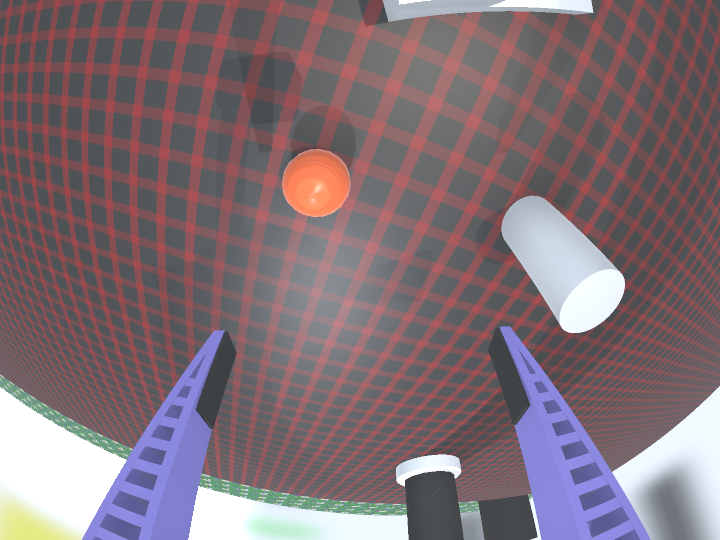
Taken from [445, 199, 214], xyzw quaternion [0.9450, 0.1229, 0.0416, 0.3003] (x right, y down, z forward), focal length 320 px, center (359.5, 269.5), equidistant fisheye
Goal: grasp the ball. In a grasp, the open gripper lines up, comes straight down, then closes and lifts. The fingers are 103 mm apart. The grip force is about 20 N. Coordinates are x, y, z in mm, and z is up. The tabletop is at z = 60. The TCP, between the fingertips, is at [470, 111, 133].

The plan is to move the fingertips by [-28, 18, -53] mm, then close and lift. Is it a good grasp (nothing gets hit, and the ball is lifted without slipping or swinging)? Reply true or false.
false

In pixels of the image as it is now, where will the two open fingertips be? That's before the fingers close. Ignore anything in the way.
[212, 225] and [422, 220]

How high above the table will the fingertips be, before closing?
20 mm

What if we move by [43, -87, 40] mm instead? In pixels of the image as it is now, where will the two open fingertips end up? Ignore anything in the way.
[302, 505] and [485, 495]

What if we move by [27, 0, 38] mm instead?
[285, 442] and [572, 417]
